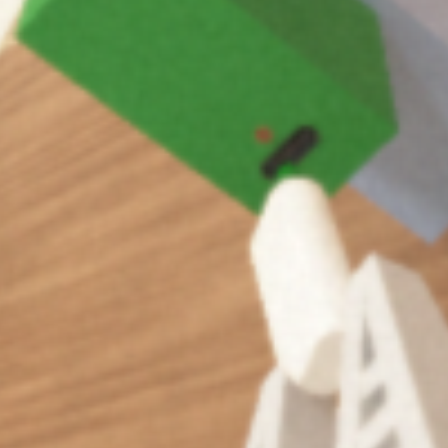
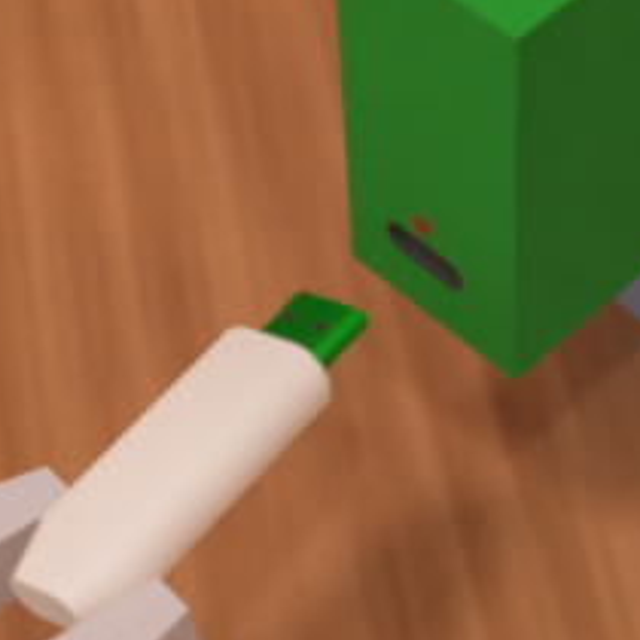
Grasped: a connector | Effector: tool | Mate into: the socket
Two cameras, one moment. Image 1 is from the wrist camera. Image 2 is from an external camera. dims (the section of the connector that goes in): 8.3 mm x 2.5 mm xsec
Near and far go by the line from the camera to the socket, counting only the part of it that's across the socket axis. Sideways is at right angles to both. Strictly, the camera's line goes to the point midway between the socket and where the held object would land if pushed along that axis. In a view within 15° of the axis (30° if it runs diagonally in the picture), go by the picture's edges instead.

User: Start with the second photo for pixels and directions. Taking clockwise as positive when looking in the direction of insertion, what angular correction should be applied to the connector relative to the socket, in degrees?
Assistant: 20°
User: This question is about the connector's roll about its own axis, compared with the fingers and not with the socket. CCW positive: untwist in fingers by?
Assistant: -9°
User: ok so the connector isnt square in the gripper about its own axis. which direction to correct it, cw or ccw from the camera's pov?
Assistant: cw
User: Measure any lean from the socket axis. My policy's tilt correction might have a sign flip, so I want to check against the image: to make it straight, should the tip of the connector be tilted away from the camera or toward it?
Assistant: The tip should be tilted toward the camera.
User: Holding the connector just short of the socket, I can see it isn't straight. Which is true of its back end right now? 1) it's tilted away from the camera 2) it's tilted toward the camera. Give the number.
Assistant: 2
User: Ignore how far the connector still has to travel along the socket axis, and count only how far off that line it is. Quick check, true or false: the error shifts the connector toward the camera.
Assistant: True
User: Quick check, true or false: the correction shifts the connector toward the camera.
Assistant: False
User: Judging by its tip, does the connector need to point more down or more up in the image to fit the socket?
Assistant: down
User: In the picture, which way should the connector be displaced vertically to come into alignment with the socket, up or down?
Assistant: Down
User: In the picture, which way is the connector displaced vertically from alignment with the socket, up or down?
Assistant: Up
